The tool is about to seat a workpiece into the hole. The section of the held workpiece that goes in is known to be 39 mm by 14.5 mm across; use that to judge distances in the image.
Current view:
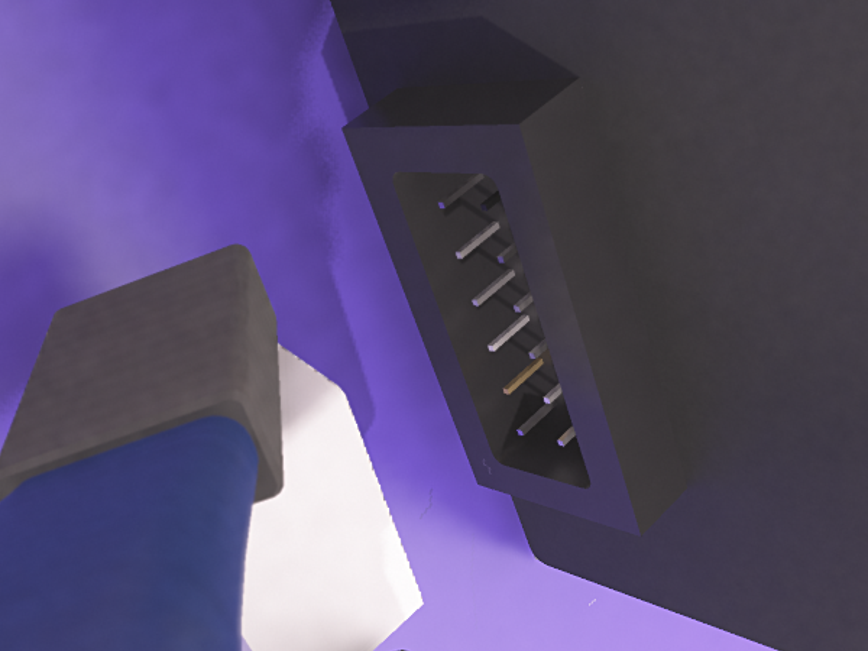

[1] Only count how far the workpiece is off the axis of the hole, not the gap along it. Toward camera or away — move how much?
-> 3.5 mm toward the camera.

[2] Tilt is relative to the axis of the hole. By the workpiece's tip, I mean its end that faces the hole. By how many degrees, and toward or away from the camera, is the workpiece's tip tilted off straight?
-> 10 degrees, toward the camera.

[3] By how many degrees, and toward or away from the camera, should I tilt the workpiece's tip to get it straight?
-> 10 degrees, away from the camera.

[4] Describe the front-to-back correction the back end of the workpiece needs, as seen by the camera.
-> Leaning toward the camera
